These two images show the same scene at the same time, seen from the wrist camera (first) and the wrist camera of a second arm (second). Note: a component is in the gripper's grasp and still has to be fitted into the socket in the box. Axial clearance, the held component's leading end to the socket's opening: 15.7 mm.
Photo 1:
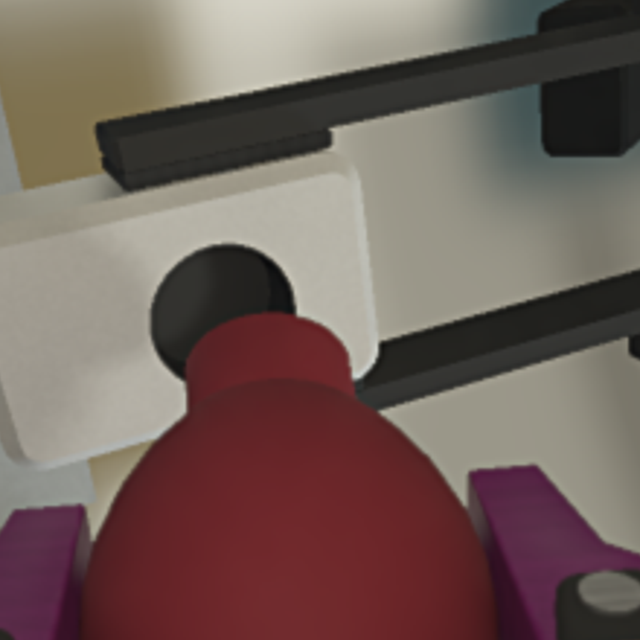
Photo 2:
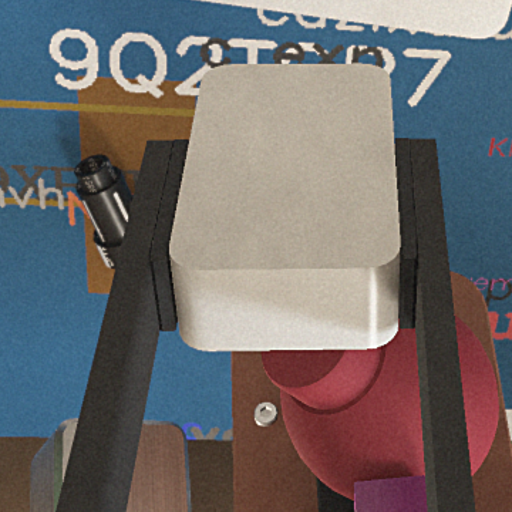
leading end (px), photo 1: [267, 364]
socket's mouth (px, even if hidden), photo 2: [302, 259]
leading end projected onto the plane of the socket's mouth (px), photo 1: [224, 319]
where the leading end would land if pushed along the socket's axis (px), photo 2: [302, 259]
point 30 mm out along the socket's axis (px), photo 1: [319, 416]
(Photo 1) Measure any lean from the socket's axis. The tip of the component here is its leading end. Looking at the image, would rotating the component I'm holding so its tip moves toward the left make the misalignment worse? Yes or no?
No
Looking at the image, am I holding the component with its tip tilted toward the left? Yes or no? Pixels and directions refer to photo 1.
No
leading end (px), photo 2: [305, 336]
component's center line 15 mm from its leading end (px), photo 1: [278, 490]
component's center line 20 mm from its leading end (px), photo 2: [368, 381]
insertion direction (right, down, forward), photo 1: [-0.37, -0.39, 0.84]
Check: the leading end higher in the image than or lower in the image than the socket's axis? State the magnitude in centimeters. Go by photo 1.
0.0 cm
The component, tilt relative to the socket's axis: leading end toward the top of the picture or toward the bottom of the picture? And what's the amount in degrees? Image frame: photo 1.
32 degrees up
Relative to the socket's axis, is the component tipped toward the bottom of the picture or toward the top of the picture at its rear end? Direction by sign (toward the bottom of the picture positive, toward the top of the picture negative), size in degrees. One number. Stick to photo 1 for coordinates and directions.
+32
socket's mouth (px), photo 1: [224, 318]
